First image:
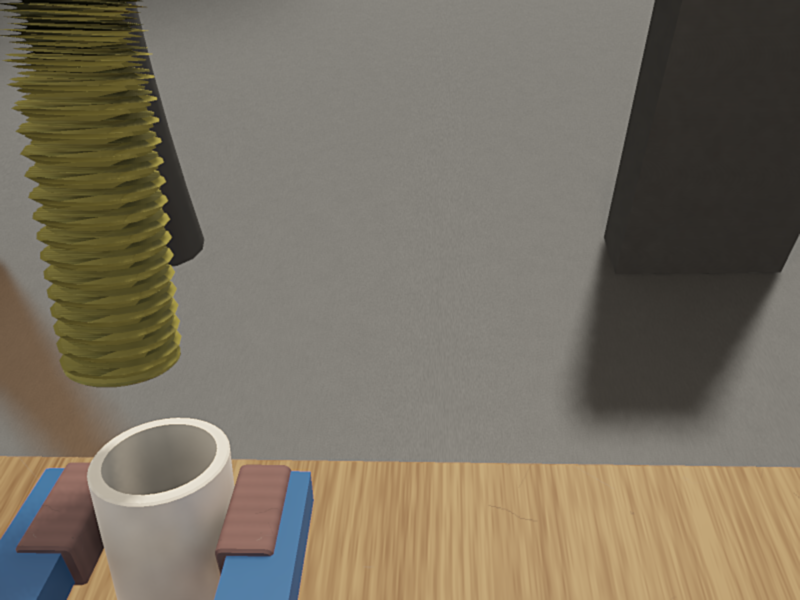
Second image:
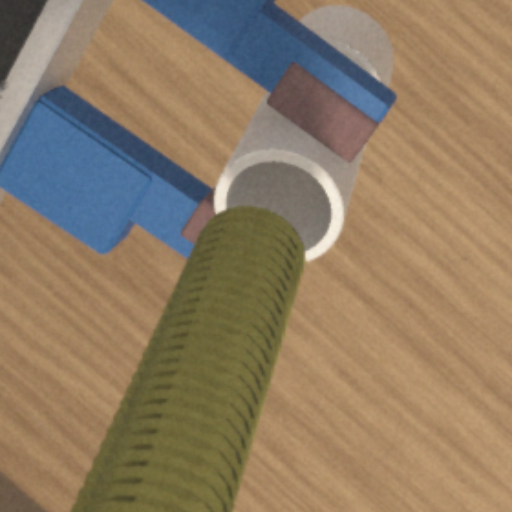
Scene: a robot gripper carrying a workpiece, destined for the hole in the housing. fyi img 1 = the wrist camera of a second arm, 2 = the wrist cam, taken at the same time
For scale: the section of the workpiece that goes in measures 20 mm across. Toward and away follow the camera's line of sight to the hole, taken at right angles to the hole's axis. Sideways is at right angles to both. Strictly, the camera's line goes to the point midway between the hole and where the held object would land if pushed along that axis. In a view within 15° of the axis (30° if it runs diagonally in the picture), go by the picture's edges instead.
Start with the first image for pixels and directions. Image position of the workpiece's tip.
[124, 361]
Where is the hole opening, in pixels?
[160, 456]
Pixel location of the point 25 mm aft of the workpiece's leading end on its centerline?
[104, 225]
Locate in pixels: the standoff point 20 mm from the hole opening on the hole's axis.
[144, 369]
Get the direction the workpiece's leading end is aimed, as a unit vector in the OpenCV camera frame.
[-0.05, 0.92, 0.39]
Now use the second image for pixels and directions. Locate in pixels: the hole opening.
[278, 209]
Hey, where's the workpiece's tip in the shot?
[252, 249]
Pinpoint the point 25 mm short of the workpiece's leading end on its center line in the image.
[223, 327]
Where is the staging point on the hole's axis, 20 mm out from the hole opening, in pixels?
[259, 256]
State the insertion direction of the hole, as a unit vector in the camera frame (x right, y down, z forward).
[-0.01, -0.51, 0.86]
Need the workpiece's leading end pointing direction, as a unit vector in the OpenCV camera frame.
[-0.02, -0.55, 0.84]
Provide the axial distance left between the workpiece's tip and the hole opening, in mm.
23
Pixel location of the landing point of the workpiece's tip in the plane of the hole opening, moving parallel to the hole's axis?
[275, 195]
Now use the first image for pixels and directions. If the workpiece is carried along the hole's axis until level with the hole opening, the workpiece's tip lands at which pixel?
[144, 463]
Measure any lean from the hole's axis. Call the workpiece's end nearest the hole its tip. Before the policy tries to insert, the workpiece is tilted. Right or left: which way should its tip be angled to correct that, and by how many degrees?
Right, 2 degrees
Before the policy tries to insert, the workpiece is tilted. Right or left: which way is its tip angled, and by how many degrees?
Left, 2 degrees
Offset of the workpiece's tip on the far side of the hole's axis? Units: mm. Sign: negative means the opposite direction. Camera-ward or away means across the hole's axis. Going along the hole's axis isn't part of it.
-1
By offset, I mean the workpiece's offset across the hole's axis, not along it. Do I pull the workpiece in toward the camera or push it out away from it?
Push it out away from the camera, 1 mm.
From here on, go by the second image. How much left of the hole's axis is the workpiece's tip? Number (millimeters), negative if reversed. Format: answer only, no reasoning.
+2
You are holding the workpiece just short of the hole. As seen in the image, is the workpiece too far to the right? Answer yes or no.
No
